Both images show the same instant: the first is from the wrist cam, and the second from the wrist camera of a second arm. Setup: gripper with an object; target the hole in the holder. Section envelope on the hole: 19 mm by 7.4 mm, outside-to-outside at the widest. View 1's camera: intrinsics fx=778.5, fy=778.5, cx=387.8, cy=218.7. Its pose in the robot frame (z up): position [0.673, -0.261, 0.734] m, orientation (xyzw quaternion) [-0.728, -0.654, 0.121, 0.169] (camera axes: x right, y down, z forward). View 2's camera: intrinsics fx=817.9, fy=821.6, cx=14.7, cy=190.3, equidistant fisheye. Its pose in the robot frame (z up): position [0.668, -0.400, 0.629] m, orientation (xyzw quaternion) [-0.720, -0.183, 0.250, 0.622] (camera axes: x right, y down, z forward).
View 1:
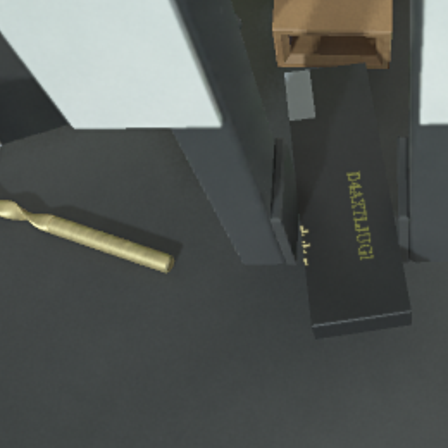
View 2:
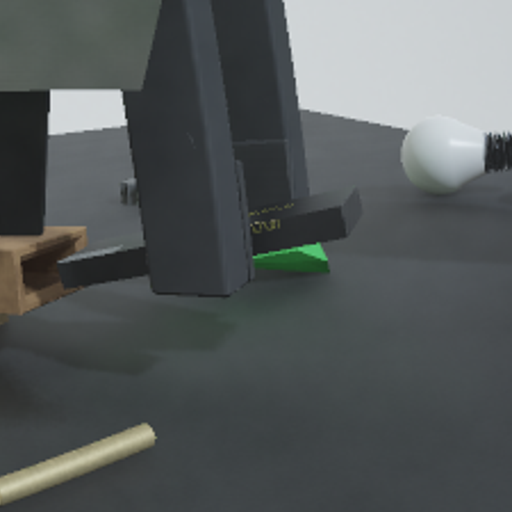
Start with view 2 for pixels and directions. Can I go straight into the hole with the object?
No. Tilt the object's rear end 11° down in the image and 5° towards the camera, pivoting on its tip. Twist it 4° clockwise, as seen from its rear end. Shift the object 1 mm down in the image and 2 mm away from the camera. Then push it straight in.
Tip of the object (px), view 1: (326, 76)
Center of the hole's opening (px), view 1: (333, 50)
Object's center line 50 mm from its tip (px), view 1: (356, 281)
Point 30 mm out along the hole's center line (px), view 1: (329, 172)
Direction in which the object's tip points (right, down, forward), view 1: [-0.15, -0.83, 0.53]
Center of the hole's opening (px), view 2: (56, 268)
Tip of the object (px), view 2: (79, 264)
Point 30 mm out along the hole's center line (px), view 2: (174, 273)
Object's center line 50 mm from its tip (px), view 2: (307, 219)
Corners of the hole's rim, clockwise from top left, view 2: (25, 262), (80, 242), (84, 274), (30, 296)
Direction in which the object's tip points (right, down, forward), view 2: [-0.79, 0.21, 0.57]
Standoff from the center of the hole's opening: 8 mm
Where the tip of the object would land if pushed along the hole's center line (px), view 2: (51, 263)
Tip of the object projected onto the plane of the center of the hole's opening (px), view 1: (327, 46)
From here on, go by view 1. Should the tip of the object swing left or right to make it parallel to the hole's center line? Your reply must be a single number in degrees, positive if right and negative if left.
7
